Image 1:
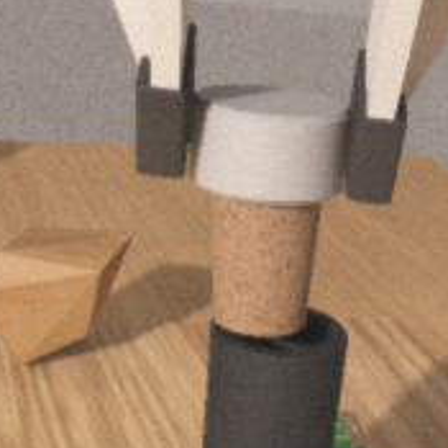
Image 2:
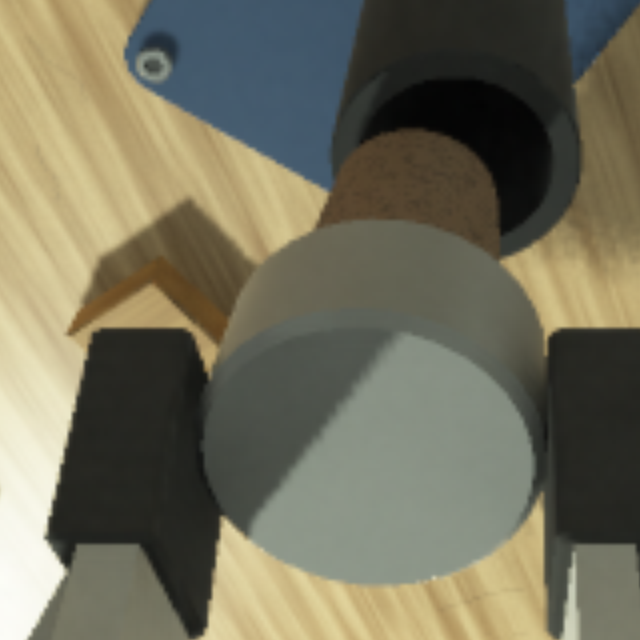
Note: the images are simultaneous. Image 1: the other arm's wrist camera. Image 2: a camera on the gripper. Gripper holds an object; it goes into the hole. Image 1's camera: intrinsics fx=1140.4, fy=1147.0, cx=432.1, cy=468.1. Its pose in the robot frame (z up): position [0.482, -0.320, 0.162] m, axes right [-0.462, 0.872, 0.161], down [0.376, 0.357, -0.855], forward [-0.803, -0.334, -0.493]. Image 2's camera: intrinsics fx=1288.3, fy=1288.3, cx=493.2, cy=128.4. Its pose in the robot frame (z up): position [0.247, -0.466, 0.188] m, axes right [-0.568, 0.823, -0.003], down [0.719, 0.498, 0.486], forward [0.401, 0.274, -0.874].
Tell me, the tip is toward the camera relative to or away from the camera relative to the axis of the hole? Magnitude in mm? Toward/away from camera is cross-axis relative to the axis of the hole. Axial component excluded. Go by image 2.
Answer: away, 3.5 mm
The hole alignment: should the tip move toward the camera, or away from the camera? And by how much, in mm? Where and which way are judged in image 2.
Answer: toward, 3.5 mm
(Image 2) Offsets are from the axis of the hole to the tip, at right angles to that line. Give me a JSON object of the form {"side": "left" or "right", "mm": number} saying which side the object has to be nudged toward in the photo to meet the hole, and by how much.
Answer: {"side": "right", "mm": 4.0}
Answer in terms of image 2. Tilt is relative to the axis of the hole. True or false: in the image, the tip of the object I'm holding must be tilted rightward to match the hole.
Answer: False
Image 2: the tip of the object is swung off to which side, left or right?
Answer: right
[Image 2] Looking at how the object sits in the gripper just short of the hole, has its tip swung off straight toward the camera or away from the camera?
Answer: Its tip has swung 2.2° away from the camera.
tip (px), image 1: [259, 318]
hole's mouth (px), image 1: [280, 327]
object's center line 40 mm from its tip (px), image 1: [271, 102]
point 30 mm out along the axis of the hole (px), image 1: [296, 175]
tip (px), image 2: [415, 203]
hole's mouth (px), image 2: [456, 164]
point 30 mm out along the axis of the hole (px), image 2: [446, 342]
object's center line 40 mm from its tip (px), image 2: [368, 460]
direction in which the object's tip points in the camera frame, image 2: [0.04, -0.45, 0.89]
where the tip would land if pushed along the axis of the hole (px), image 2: [416, 189]
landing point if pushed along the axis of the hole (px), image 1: [258, 332]
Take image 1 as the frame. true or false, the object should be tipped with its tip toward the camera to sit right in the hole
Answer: false
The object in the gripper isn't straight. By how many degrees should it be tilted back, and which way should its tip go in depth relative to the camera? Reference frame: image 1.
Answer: 2.3°, tip away from the camera
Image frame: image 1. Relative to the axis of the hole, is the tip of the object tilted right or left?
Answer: right
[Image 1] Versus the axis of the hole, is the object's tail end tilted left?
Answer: yes
